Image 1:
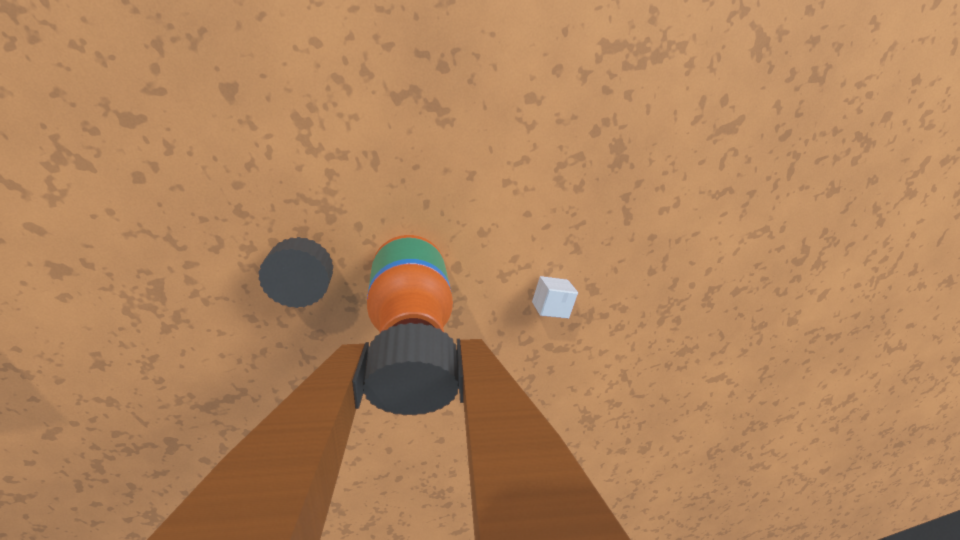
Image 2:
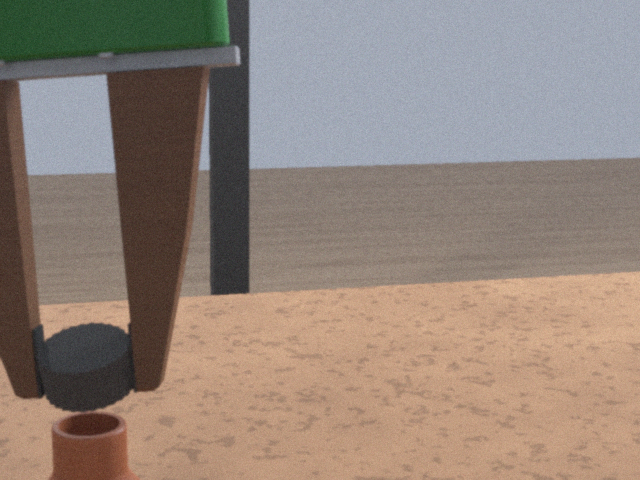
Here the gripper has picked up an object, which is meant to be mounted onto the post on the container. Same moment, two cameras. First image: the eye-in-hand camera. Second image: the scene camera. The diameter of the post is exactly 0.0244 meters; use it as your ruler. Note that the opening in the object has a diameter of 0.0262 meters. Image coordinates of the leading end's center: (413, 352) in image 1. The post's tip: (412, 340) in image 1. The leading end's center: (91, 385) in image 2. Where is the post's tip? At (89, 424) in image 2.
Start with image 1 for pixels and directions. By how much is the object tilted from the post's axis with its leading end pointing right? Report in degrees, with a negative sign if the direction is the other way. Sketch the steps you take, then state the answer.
Leading end at (413, 352)
10 mm back along its center line: (412, 377)
If it were straight, that would be at (414, 371)
The difference has a component of 2.4 px left
At about 3.14 px/mm, that's 2.4 / 3.14 = 0.8 mm
Its rear end leans asin(0.8 / 10) = 5° that way, so its leading end points right
=> +5
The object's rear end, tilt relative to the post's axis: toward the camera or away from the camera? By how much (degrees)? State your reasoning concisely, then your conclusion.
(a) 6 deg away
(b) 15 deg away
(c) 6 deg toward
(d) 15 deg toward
Leading end at (413, 352)
10 mm back along its center line: (412, 377)
If it were straight, that would be at (414, 371)
The difference has a component of 6.4 px away from the camera
At about 2.46 px/mm, that's 6.4 / 2.46 = 2.6 mm
Its rear end leans asin(2.6 / 10) = 15° that way, so its leading end points toward the camera
=> b
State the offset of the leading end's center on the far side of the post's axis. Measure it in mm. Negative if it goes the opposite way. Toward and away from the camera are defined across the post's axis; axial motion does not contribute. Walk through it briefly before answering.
Image 1: leading end at (413, 352), post at (412, 340)
Image 2: leading end at (91, 385), post at (89, 424)
Let g be the gap along the axis, d the offset away from image 1's camera, and s the offset to the right in image 1
s ≈ 0.2 mm
In image 1 it looks 4.0 mm out along the axis: 0.57 g + 0.82 d = 4.0
In image 2 it looks 12.7 mm out along the axis: 0.93 g - 0.36 d - 0.09 s = 12.7
Solving: g = 12.3 mm, d = -3.6 mm
=> -3.6
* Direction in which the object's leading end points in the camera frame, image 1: [-0.08, -0.65, 0.76]
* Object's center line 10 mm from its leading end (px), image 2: (86, 359)
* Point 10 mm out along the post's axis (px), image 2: (88, 395)
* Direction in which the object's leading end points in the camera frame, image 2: [0.07, 0.88, 0.47]
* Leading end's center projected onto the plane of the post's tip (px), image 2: (92, 420)
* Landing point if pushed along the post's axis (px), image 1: (412, 332)
